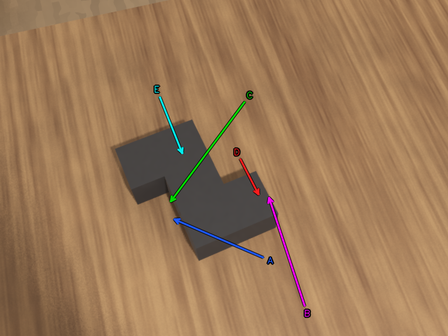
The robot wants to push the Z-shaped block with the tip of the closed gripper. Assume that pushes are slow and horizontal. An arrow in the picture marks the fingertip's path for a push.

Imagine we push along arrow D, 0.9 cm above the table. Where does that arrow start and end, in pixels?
From [240, 159] to [258, 194]

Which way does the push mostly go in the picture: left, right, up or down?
down

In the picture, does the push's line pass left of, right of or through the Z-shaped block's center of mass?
Right of it

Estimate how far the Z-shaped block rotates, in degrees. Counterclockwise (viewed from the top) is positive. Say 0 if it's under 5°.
-14
